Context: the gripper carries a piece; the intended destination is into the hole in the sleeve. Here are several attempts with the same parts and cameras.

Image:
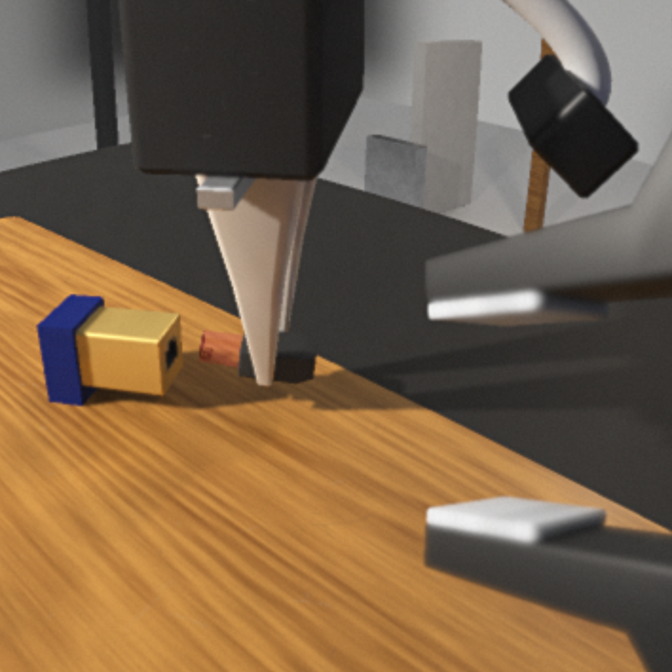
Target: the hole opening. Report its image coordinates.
(171, 354)
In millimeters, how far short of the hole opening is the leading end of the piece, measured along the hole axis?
10.2 mm

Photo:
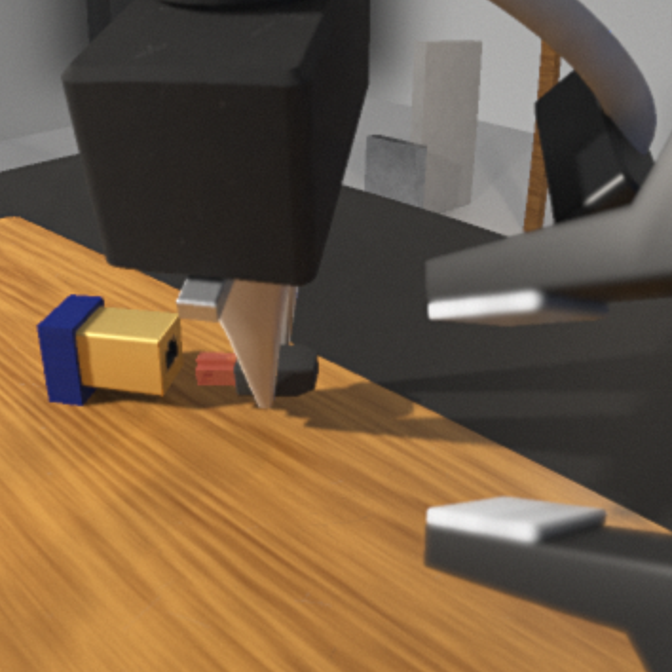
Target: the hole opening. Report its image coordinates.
(171, 354)
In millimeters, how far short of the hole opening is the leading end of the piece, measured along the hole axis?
12.1 mm
